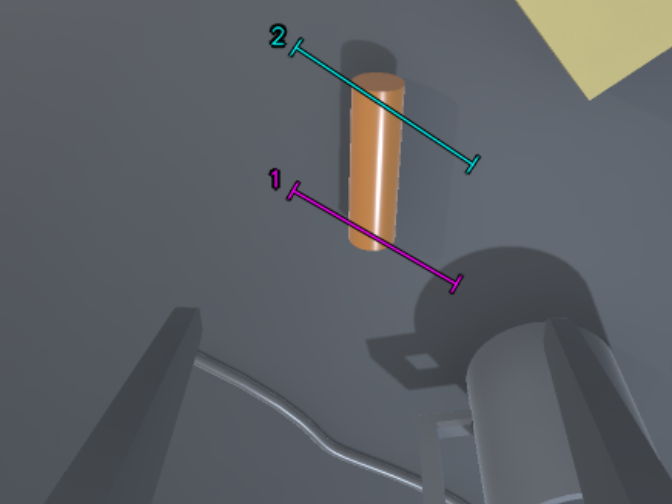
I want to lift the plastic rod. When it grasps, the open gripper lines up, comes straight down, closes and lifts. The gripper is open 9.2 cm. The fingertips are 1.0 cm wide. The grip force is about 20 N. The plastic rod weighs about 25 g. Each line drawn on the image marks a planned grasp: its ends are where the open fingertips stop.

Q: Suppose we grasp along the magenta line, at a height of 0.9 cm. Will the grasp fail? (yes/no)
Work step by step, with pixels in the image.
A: Open fingertips: (293, 190) and (456, 284)
Way in: clear.
The fingers overlap it by 1.2 cm from their tips.
They meet a corner or a slope.
That's too steep for friction to hold.
Answer: yes
